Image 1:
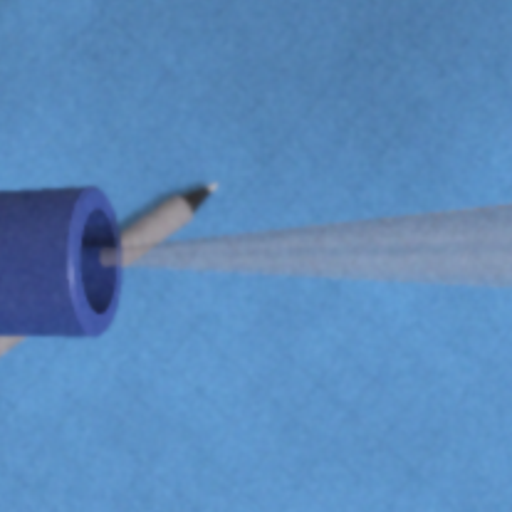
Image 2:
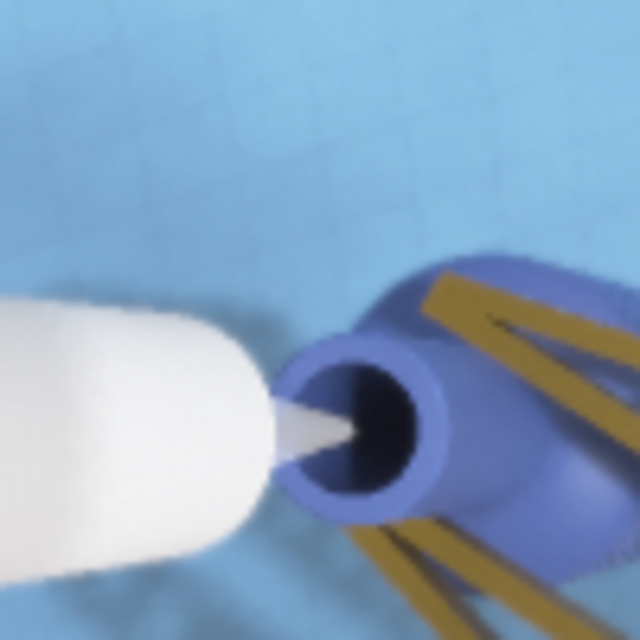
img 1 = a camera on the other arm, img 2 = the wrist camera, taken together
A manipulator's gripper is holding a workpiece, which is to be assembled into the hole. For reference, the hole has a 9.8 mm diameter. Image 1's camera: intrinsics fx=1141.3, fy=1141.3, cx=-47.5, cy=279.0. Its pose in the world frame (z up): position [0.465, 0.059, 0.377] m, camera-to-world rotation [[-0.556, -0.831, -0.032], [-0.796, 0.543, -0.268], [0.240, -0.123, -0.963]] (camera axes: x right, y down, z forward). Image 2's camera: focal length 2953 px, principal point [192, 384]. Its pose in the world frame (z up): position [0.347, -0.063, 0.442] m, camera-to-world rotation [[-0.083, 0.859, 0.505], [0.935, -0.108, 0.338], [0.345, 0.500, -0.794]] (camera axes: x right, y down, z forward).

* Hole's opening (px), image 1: [99, 261]
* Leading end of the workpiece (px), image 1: [102, 256]
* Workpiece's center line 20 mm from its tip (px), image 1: [327, 250]
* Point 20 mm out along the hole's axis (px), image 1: [324, 256]
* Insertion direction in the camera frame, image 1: [-0.89, 0.01, 0.46]
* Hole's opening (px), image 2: [353, 429]
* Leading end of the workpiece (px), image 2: [342, 429]
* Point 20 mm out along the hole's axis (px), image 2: [280, 430]
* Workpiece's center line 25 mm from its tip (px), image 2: [248, 432]
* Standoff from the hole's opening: 0 mm
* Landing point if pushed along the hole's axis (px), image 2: [343, 429]
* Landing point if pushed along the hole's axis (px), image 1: [101, 256]

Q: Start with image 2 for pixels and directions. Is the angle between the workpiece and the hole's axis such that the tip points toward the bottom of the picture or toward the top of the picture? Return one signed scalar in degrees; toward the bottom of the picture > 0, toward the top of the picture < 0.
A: 0

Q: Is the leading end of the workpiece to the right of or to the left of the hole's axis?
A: Left

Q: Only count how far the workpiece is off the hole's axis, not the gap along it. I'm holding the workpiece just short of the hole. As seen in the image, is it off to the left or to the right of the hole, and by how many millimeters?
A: To the left, 1 mm

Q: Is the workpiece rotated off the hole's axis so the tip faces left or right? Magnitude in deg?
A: 0°

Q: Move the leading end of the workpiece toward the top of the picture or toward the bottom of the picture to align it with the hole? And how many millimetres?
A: 0 mm

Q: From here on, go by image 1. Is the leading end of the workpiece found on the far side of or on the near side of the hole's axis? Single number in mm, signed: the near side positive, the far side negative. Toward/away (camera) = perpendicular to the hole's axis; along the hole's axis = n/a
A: -1
